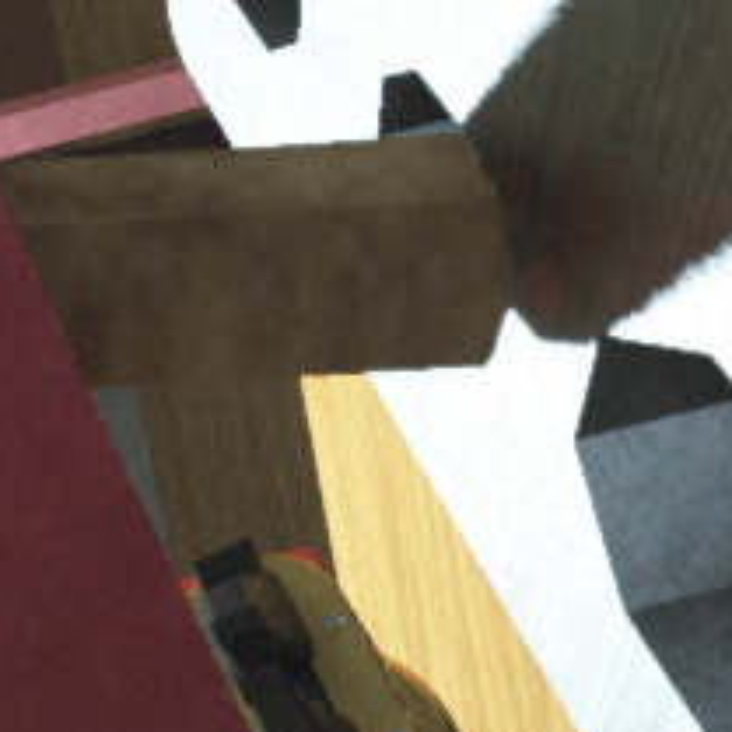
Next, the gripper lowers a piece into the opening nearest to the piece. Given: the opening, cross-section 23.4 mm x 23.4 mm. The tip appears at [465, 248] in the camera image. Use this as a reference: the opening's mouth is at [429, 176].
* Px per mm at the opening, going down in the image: 9.5
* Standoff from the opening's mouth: 3.4 mm
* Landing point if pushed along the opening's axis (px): [499, 239]
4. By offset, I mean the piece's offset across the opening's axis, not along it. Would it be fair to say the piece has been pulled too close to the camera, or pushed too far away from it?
pulled
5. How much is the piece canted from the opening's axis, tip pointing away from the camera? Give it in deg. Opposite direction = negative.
-1
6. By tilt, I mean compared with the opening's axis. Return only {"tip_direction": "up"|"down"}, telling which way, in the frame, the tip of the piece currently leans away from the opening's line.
{"tip_direction": "down"}
